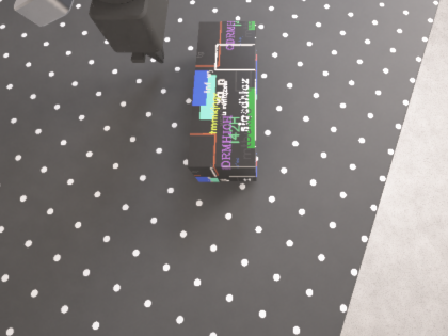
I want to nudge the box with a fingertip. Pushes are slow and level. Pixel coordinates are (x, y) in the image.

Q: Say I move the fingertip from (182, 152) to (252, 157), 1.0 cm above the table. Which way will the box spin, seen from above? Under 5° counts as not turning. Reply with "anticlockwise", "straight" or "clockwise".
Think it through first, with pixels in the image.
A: In the image, it goes mostly right.
The center of mass is at (227, 100). Projected to the push's height, it's at (229, 107).
The push's line passes below the center of mass.
Pushing right, below the center of mass, turns it counterclockwise.
Answer: anticlockwise
